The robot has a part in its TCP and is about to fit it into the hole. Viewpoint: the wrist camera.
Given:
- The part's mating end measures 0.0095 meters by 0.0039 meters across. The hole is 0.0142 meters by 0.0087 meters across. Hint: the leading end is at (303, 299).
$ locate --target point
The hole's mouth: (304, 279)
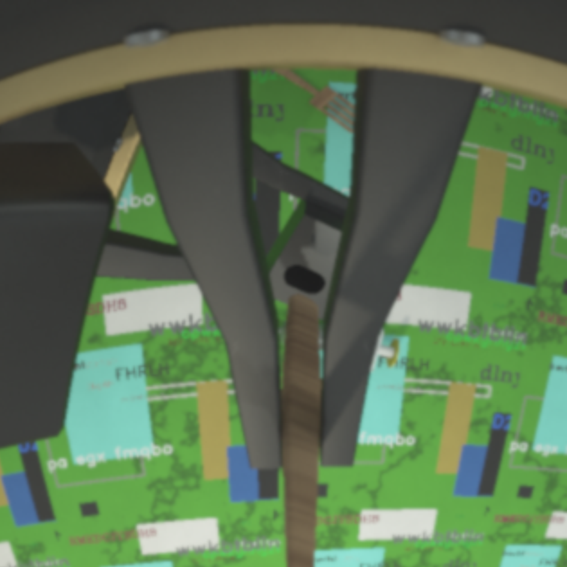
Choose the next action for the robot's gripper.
It's lined up and straight, so slide it straight in.
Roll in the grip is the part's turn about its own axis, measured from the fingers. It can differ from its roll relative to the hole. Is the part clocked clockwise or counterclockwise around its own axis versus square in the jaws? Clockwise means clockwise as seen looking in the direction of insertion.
Clockwise
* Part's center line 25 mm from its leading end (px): (302, 335)
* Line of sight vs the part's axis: 24 degrees
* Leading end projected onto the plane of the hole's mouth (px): (303, 280)
